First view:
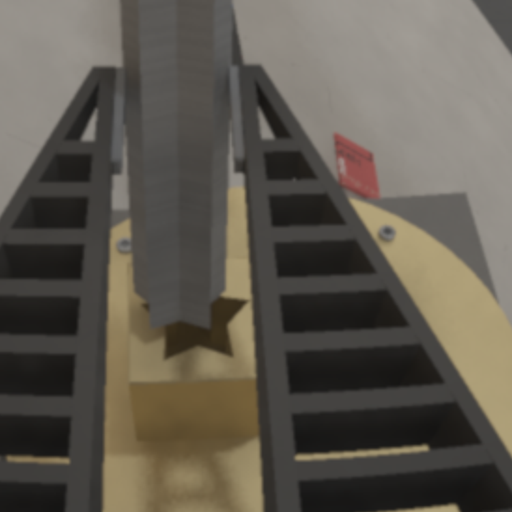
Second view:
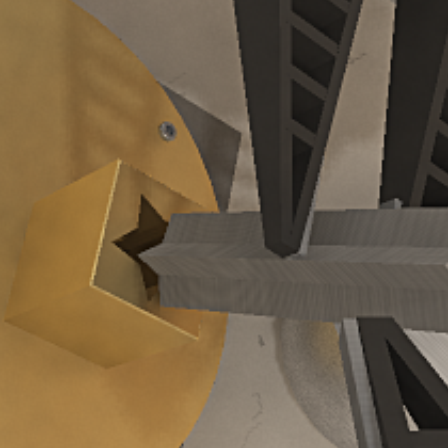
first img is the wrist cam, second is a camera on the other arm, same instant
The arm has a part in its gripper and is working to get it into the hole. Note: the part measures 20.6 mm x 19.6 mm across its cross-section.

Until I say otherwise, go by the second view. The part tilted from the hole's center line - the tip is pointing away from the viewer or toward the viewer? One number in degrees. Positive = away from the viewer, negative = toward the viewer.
12
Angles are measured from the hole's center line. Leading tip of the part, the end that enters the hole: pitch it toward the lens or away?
Toward the lens
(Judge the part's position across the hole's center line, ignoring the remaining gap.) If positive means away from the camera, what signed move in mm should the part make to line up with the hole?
-1.0 mm
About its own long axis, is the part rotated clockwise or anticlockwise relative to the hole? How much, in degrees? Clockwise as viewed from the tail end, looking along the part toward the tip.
Clockwise, 2°
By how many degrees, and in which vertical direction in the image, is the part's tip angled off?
12° up
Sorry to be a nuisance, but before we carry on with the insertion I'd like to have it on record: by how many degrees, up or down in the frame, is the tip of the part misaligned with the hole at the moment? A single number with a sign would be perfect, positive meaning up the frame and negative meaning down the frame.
+12°
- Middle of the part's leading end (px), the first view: [179, 301]
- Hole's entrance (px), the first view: [196, 317]
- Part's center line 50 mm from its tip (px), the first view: [177, 107]
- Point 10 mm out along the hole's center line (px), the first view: [196, 295]
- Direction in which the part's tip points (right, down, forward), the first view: [0.00, 0.90, 0.44]
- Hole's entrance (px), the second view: [159, 249]
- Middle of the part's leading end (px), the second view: [178, 261]
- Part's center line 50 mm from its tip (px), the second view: [321, 267]
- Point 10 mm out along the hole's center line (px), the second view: [187, 237]
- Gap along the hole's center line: 3.3 mm
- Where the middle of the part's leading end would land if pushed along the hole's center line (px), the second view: [169, 265]
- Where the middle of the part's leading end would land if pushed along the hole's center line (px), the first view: [179, 309]
